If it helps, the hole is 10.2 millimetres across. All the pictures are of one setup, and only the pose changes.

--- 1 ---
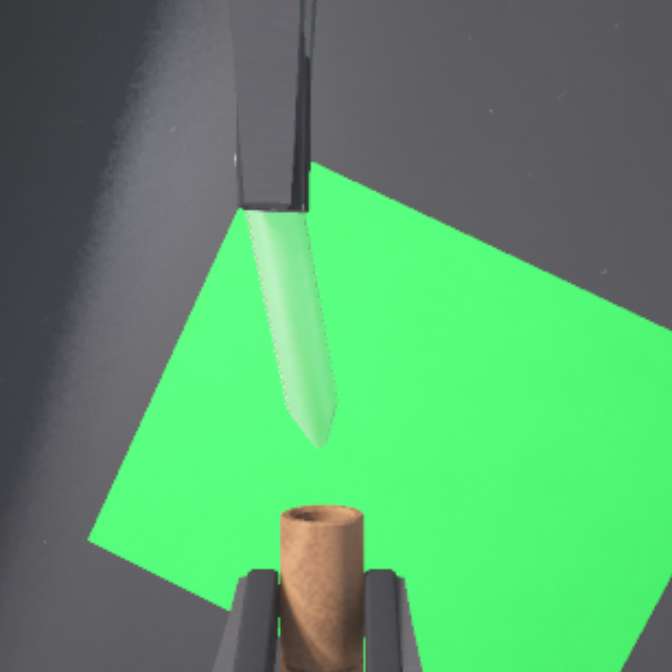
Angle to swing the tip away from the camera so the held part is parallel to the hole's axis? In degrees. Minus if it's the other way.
-21
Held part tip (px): [320, 444]
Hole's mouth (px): [322, 513]
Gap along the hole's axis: 12 mm

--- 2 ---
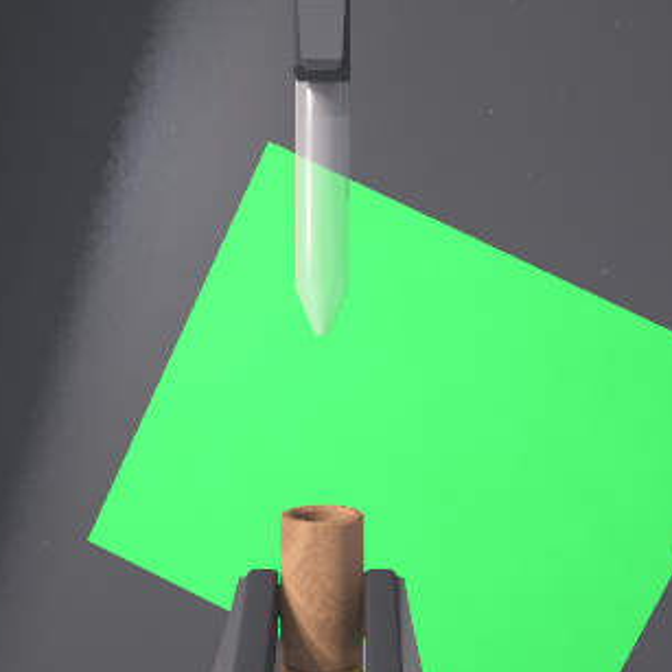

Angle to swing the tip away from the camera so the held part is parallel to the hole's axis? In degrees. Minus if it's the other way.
0
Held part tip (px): [322, 335]
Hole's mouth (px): [322, 513]
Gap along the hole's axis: 32 mm

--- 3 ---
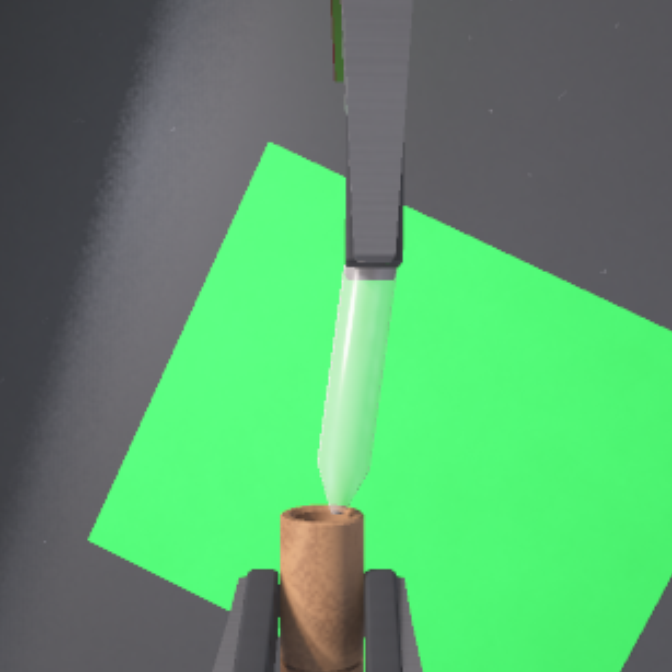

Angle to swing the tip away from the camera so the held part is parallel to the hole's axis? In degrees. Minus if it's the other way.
0
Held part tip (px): [337, 513]
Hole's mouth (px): [322, 513]
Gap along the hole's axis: 0 mm

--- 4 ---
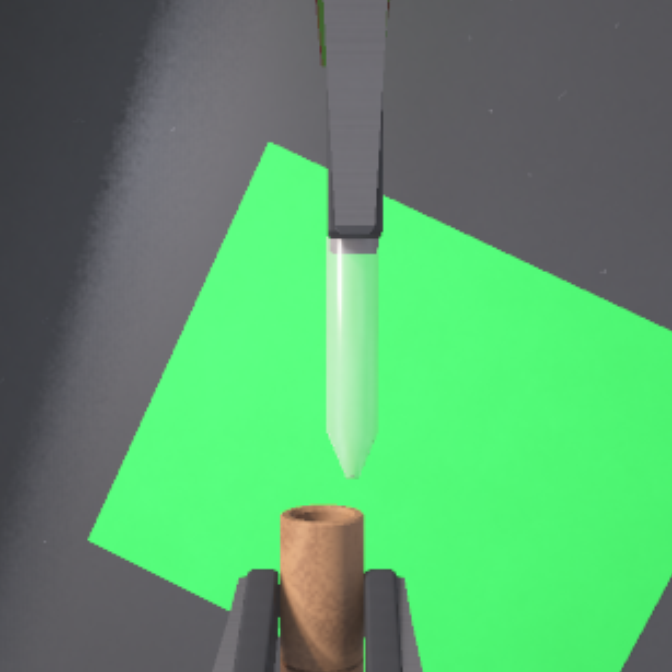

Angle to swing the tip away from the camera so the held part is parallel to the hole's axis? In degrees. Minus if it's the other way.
0
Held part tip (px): [352, 477]
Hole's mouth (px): [322, 513]
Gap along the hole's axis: 6 mm

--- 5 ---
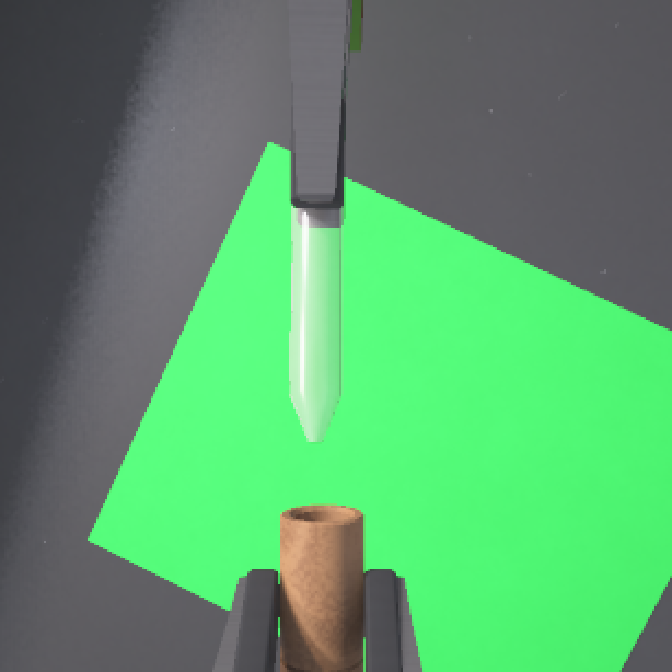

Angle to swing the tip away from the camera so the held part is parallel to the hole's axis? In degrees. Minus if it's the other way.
11
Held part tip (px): [315, 442]
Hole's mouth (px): [322, 513]
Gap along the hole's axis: 13 mm
